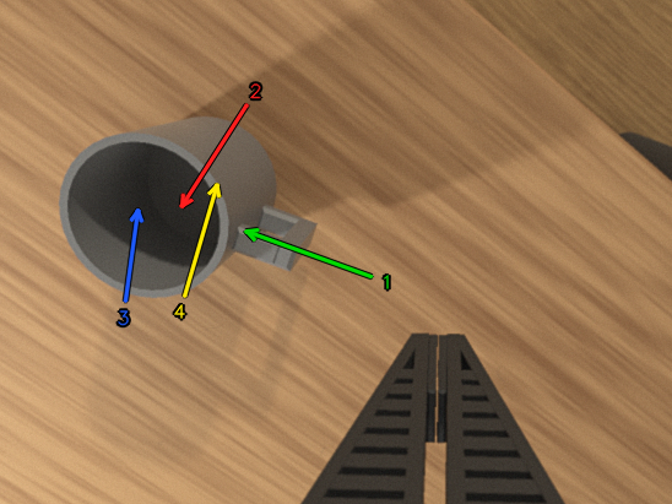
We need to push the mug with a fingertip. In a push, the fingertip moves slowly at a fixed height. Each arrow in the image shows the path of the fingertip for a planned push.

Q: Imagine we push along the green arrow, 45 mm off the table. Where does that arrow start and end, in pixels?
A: From [371, 276] to [246, 231]

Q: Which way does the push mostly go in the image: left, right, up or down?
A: left

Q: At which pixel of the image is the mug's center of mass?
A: [198, 200]

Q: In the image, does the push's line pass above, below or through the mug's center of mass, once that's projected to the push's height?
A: Through it

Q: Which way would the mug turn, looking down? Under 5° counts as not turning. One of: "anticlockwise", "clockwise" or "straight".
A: straight
